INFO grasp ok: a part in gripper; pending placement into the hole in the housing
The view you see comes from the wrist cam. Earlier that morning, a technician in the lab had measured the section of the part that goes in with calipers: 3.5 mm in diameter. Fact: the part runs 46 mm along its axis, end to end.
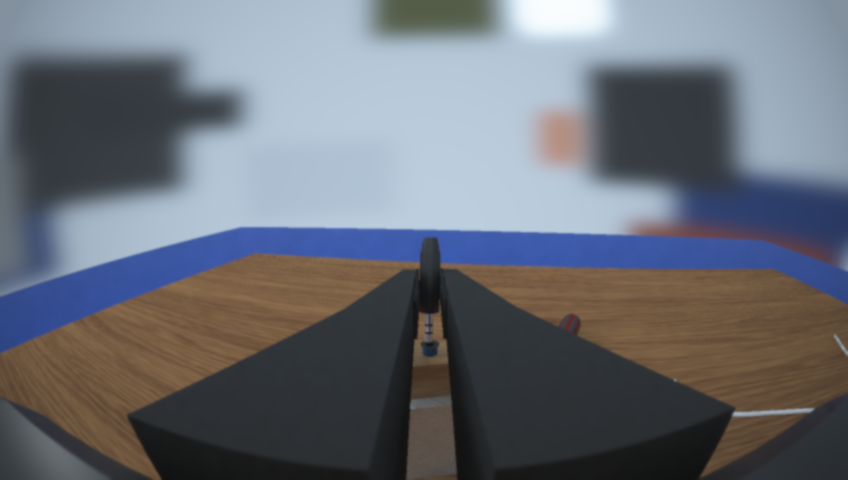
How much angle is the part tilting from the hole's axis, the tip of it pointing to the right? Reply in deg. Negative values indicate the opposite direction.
-2
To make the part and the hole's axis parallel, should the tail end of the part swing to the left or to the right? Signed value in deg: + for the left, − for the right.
2
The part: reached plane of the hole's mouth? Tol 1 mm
Yes
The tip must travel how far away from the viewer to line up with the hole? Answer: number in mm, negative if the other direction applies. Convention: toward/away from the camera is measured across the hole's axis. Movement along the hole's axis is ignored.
-1
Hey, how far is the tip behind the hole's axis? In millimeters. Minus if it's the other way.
1
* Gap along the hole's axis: 0 mm
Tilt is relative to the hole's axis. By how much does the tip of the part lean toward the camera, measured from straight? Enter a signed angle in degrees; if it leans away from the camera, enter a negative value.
10°
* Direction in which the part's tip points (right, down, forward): [-0.02, 1.00, 0.02]
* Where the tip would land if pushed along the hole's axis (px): (428, 342)
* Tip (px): (428, 342)
